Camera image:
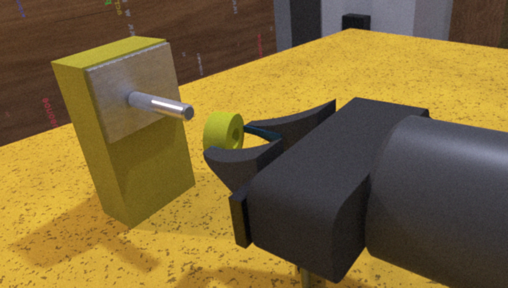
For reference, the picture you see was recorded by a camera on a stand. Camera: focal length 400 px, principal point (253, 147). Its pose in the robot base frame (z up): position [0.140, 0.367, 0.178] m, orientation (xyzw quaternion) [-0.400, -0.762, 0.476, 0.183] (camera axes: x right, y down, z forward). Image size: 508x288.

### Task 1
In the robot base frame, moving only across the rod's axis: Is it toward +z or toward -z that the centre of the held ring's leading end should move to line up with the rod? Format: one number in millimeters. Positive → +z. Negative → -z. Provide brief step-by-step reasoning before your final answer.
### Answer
Move toward the bottom of the picture ≈ -8.1 mm, along [0.57, 0.00, -0.82]
Move away from the viewer ≈ -1.1 mm, along [-0.82, 0.00, -0.57]
z: -8.1 × -0.82 + -1.1 × -0.57 = 7.3 mm
Answer: 7.3
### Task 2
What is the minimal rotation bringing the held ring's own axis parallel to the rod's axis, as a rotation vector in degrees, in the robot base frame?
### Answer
[3, 0, -18]
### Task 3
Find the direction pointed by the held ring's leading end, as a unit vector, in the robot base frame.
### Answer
[0.31, -0.95, 0.06]
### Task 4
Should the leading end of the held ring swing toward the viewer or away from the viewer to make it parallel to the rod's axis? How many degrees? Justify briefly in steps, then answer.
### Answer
Leading end at (213, 135)
10 mm back along its center line: (230, 137)
If it were straight, that would be at (227, 139)
The difference has a component of 3.4 px away from the viewer
At about 1.2 px/mm, that's 3.4 / 1.2 = 2.8 mm
Its rear end leans asin(2.8 / 10) = 16° that way, so its leading end points toward the viewer
Answer: away, 16°
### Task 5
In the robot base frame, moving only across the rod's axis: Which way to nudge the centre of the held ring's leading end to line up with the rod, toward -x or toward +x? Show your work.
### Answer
Move toward the bottom of the picture ≈ -8.1 mm, along [0.57, 0.00, -0.82]
Move away from the viewer ≈ -1.1 mm, along [-0.82, 0.00, -0.57]
x: -8.1 × 0.57 + -1.1 × -0.82 = -3.7 mm
Answer: -x
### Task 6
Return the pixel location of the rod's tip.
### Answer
(189, 113)
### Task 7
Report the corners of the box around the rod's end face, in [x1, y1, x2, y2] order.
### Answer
[184, 106, 194, 120]
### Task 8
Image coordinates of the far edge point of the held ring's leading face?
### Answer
(222, 138)
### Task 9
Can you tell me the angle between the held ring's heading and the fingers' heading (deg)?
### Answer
18°
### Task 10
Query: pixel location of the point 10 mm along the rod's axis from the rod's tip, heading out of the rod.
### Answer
(201, 116)
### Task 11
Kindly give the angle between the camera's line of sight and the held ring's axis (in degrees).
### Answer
65°
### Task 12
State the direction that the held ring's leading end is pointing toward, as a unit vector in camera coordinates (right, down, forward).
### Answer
[-0.94, -0.13, 0.32]
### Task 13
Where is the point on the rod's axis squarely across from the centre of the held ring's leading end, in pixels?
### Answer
(216, 120)
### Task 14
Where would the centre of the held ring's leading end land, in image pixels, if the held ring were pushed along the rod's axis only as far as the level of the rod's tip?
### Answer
(186, 127)
